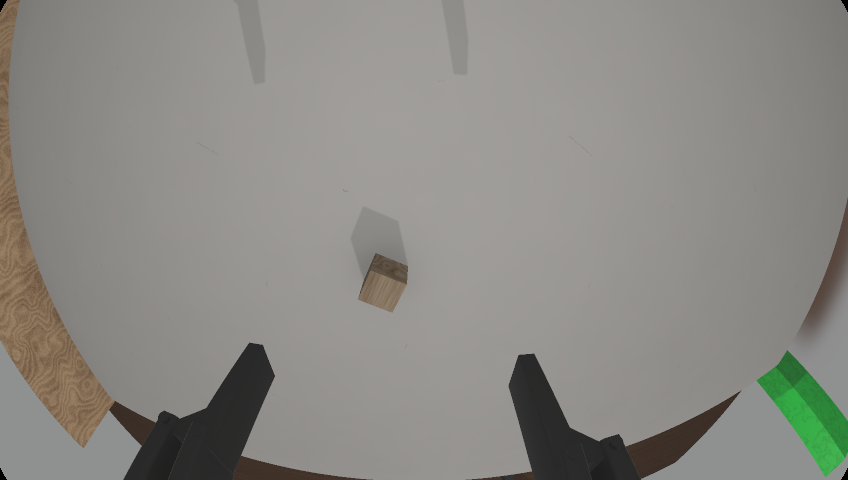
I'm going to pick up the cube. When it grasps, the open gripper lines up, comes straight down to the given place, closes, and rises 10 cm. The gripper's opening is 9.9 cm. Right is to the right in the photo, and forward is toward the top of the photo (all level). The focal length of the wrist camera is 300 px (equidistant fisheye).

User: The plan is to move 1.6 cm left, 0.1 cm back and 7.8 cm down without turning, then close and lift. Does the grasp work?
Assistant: Yes.

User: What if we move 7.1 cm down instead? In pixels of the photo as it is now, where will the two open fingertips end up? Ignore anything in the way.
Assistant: (315, 276) and (482, 280)

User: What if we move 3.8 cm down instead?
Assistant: (297, 308) and (493, 314)

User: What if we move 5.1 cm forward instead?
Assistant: (230, 249) and (539, 257)
